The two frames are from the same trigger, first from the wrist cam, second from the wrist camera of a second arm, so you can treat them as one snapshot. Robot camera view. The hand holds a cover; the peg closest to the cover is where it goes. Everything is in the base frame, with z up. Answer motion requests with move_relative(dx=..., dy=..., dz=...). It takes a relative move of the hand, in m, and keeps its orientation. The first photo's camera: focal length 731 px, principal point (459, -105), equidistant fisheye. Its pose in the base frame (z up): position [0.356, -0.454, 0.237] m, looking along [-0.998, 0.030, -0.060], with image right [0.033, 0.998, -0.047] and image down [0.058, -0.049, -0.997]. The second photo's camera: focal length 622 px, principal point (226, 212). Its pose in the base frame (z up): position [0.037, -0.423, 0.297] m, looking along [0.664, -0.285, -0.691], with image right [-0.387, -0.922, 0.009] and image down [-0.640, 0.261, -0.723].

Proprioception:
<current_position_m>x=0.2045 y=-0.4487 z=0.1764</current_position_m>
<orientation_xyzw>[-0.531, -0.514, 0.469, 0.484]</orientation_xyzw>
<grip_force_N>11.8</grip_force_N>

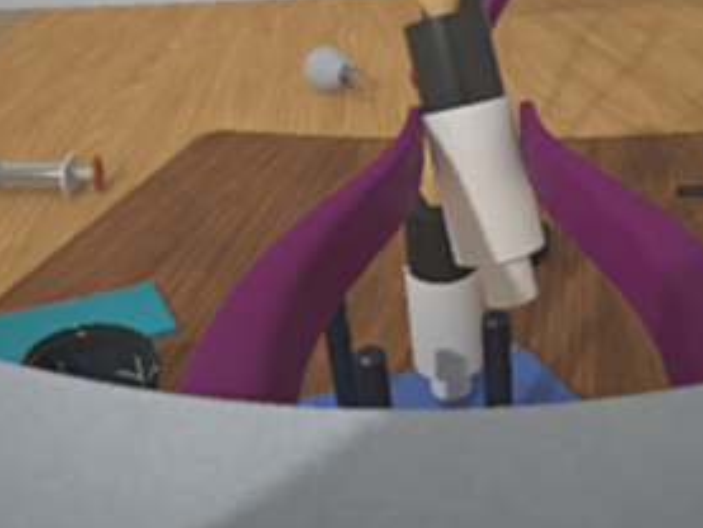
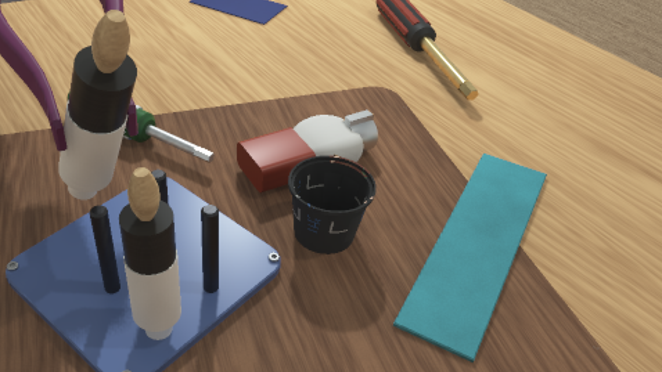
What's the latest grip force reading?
11.8 N
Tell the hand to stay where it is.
move_relative(dx=0.0000, dy=0.0000, dz=0.0000)
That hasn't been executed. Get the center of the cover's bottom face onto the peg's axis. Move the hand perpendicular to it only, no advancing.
move_relative(dx=-0.0054, dy=-0.0035, dz=0.0000)
